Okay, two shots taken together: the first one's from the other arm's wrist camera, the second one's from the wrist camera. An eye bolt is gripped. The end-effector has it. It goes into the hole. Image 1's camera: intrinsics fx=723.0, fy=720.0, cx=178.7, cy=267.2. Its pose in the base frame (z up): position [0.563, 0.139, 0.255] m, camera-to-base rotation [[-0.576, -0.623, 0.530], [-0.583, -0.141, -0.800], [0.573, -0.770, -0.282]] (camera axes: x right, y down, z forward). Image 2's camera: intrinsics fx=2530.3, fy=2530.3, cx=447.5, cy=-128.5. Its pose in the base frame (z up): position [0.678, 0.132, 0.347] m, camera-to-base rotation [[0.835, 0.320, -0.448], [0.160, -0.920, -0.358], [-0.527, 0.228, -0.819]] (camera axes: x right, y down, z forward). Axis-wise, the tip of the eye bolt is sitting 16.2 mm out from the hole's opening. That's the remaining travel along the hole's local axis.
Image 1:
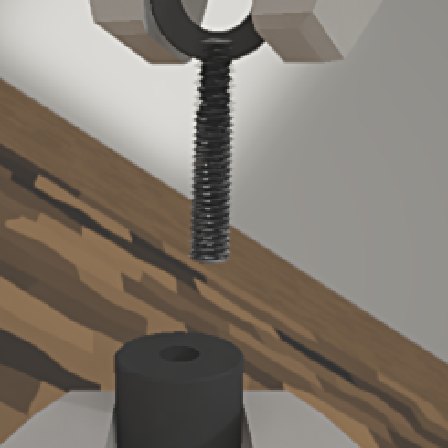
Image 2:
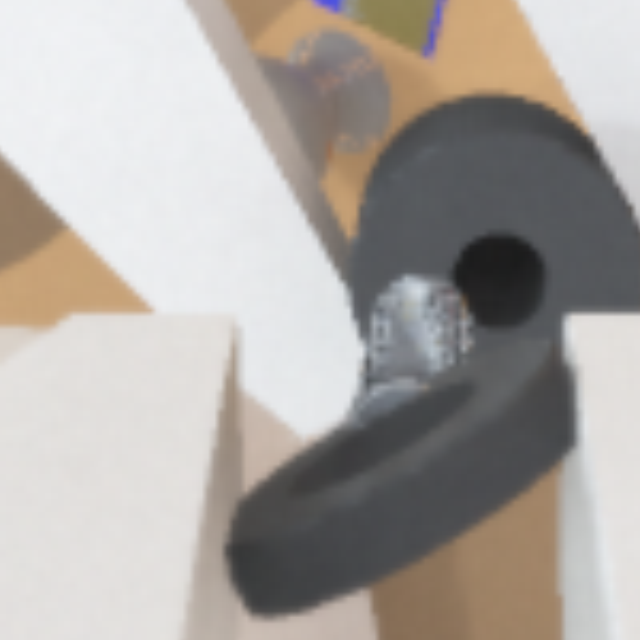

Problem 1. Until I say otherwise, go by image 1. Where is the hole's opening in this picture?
[179, 353]
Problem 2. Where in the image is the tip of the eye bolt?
[209, 258]
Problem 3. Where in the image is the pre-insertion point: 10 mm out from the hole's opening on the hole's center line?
[179, 293]
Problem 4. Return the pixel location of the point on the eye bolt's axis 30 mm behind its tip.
[215, 46]
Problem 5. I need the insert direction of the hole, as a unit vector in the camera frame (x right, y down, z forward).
[0.00, 0.96, 0.27]
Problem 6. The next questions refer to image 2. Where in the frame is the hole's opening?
[499, 281]
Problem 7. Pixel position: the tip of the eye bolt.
[421, 321]
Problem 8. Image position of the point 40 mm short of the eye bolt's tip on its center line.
[399, 489]
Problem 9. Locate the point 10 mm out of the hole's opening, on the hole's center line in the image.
[504, 308]
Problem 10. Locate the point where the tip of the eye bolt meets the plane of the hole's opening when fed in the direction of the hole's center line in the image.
[422, 276]
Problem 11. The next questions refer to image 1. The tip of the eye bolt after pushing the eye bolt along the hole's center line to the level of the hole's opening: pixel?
[207, 360]
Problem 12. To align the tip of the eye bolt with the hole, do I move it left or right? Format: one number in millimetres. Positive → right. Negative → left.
-4.5
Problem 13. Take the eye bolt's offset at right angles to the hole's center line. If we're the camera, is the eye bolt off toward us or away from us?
toward us
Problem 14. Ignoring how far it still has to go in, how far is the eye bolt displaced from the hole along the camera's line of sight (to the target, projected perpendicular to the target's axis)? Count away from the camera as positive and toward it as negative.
-2.7 mm
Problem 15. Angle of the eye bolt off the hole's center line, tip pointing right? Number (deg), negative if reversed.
-1.1
